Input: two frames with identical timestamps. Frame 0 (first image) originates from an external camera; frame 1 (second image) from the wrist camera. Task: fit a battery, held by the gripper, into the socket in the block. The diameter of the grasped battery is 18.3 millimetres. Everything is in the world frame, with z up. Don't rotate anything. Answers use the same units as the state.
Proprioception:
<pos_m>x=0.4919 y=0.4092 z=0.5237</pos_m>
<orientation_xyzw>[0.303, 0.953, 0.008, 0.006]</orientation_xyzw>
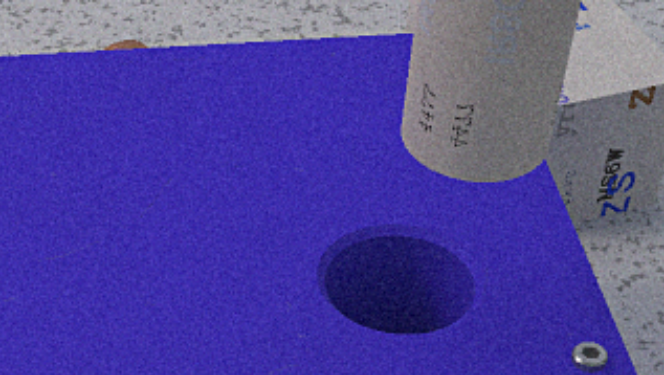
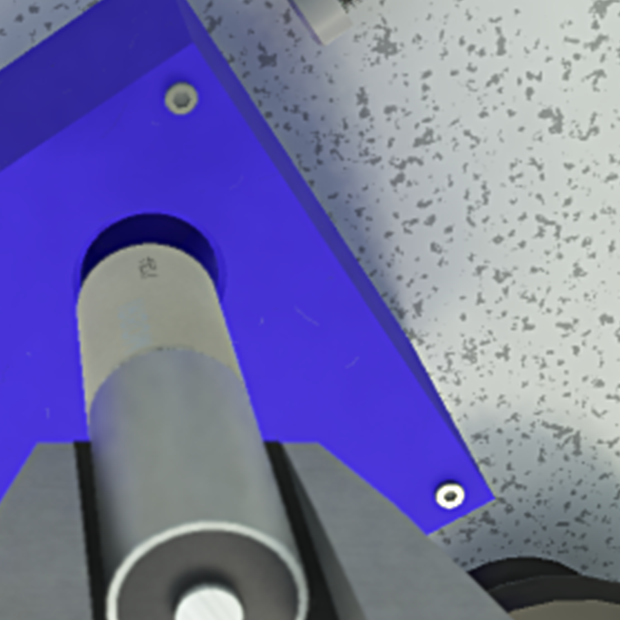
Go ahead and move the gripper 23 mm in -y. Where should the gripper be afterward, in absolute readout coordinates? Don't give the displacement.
x=0.4919 y=0.3862 z=0.5237
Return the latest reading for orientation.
[0.303, 0.953, 0.008, 0.006]
